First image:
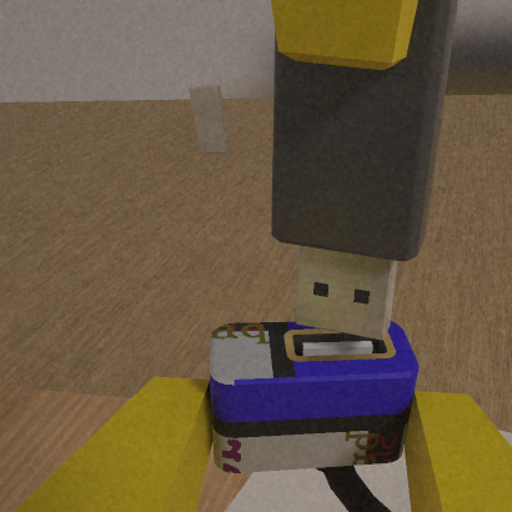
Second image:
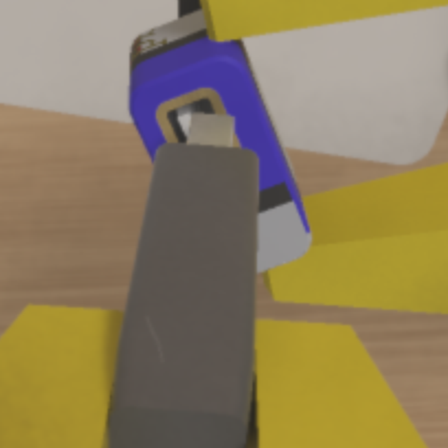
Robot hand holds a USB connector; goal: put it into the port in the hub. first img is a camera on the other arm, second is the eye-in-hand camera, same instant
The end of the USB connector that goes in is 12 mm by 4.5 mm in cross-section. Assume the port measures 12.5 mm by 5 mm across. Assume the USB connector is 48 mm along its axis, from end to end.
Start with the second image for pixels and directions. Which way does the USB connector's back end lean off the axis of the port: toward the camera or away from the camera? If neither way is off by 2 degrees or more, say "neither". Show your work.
Leading end at [209, 163]
30 mm back along its center line: [190, 339]
If it were straight, that would be at [229, 329]
The difference has a component of 6.7 px away from the camera
At about 9.88 px/mm, that's 6.7 / 9.88 = 0.7 mm
Its back end leans asin(0.7 / 30) = 1° that way, so its leading end points toward the camera
Final answer: neither
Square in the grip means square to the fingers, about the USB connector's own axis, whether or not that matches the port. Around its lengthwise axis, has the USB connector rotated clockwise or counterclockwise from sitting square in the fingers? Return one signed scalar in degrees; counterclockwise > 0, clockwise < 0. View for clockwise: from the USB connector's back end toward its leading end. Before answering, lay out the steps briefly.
Across its leading end, its midline runs from [188, 162] to [230, 165]
Square in the fingers, that would run from [188, 162] to [230, 165]
So it's rolled about 0°
Final answer: 0
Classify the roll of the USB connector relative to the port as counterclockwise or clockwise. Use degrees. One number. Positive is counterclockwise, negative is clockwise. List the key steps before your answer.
Across its leading end, its midline runs from [188, 162] to [230, 165]
Matched to the port, that would run from [189, 170] to [229, 157]
So it's rolled about 25° clockwise
Final answer: -25
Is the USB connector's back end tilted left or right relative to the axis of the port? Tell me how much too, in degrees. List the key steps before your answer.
Leading end at [209, 163]
30 mm back along its center line: [190, 339]
If it were straight, that would be at [229, 329]
The difference has a component of 39.6 px left
At about 12.17 px/mm, that's 39.6 / 12.17 = 3.3 mm
Its back end leans asin(3.3 / 30) = 6° that way, so its leading end points right
Final answer: 6 degrees left
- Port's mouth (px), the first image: [339, 343]
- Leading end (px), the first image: [342, 325]
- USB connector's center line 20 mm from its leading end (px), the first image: [354, 175]
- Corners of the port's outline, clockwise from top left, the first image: [291, 334], [380, 332], [388, 353], [295, 356]
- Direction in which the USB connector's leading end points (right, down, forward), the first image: [-0.07, 0.89, 0.44]
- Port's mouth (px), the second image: [207, 152]
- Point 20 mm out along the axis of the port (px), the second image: [219, 248]
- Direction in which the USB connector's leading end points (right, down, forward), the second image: [0.04, -0.52, 0.85]
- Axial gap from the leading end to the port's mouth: 3.1 mm
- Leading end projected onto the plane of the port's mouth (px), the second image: [207, 151]
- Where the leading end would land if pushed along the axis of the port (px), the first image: [340, 344]
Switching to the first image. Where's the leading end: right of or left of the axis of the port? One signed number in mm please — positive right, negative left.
0.2
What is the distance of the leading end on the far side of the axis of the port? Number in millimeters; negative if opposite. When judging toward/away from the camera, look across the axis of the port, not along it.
0.0
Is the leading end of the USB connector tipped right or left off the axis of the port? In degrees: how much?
1 degree right
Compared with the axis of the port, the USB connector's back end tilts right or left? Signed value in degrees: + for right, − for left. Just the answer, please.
-1
